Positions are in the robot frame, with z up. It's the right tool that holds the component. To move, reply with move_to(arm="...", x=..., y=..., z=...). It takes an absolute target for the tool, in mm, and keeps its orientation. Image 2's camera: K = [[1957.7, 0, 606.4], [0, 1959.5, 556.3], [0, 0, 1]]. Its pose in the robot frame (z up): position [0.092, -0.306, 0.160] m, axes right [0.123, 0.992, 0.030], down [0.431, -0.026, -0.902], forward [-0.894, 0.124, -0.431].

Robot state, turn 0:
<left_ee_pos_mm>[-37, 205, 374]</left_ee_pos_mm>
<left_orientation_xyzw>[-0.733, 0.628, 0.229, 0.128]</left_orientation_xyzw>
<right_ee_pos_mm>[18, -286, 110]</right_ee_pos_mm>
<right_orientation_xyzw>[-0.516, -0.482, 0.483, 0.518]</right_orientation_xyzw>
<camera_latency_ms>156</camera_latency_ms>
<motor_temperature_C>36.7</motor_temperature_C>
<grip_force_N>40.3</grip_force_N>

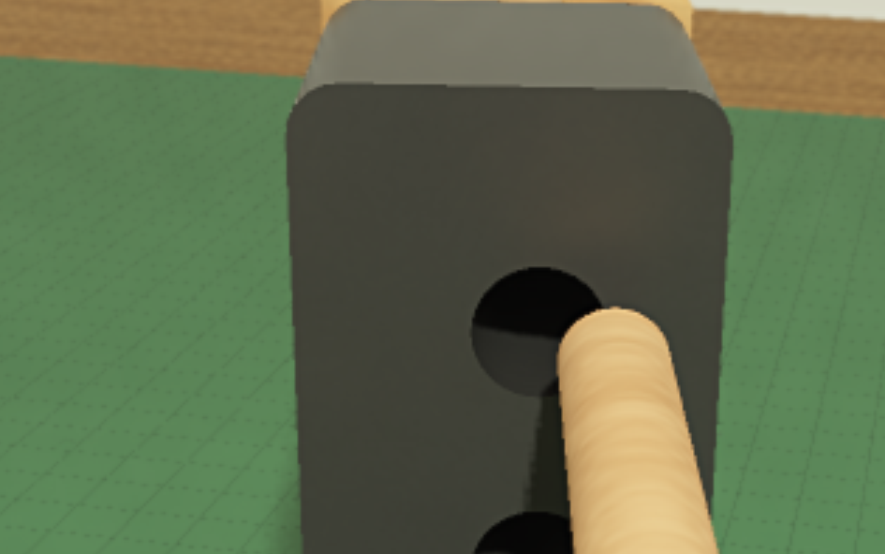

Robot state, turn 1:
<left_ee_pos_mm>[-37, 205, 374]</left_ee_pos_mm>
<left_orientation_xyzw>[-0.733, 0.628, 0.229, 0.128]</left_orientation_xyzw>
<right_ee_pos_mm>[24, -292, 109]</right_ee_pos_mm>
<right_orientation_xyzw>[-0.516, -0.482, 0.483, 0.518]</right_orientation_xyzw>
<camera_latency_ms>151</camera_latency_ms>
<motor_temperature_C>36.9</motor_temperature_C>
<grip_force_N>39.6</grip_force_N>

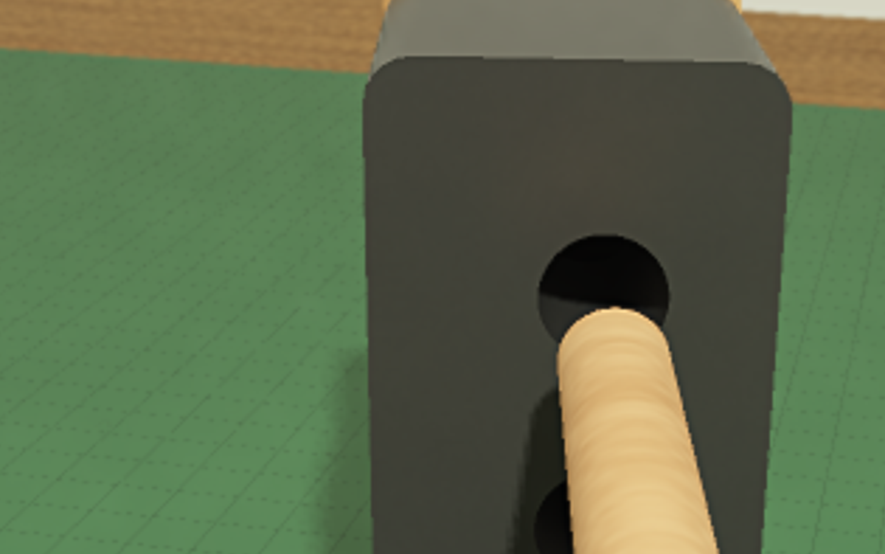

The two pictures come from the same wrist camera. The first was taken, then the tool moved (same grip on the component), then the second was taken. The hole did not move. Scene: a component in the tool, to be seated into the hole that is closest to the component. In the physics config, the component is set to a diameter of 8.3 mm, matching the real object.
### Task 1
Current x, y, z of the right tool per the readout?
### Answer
[24, -292, 109]

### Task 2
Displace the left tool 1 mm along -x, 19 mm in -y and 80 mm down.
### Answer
move_to(arm="left", x=-38, y=186, z=294)
